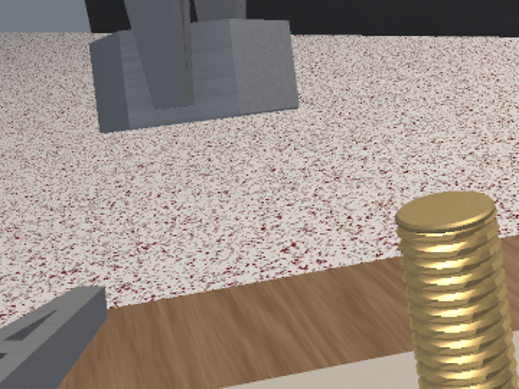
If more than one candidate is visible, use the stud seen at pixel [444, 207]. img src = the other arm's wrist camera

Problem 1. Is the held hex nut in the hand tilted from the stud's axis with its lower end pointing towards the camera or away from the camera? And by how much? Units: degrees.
12 deg towards
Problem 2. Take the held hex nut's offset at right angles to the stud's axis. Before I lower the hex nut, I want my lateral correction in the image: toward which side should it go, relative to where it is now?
The right.
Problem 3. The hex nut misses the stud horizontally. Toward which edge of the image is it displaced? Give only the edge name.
left
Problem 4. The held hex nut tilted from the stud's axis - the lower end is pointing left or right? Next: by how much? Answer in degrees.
2 deg left
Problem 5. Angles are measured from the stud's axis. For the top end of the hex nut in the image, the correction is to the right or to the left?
left
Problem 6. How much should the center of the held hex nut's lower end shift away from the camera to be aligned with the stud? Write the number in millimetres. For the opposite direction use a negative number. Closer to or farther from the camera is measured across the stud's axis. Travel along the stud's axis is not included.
-9
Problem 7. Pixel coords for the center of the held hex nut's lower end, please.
(201, 121)
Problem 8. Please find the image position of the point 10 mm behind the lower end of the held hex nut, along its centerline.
(193, 55)
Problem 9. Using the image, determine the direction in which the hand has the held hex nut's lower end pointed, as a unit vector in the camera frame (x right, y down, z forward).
[0.13, 0.99, -0.02]
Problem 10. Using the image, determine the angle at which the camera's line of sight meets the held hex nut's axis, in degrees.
90
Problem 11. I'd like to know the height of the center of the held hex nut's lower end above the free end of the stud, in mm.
18
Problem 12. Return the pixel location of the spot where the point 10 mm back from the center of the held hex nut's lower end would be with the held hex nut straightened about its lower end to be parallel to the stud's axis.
(188, 56)
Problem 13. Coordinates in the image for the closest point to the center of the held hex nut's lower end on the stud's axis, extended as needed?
(429, 95)
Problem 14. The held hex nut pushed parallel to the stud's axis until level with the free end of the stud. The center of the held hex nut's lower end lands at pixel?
(221, 229)
